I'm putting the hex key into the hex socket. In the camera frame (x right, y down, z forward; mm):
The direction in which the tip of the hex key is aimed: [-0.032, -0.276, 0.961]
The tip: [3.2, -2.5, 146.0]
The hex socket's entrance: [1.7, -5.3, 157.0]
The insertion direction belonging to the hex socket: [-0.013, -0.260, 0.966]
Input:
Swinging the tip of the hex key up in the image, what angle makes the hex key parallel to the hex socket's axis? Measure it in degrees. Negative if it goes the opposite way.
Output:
-1
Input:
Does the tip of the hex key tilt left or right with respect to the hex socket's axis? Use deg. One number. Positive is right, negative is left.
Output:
-1
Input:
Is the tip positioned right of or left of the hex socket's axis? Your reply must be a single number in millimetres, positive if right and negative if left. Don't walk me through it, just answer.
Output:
1.4
